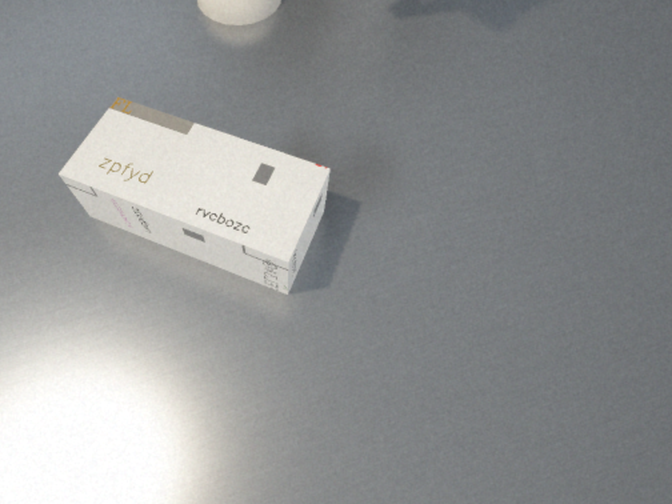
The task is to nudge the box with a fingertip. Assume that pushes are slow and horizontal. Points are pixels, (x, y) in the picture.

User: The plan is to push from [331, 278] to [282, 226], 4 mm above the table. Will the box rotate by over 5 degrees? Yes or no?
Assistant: Yes
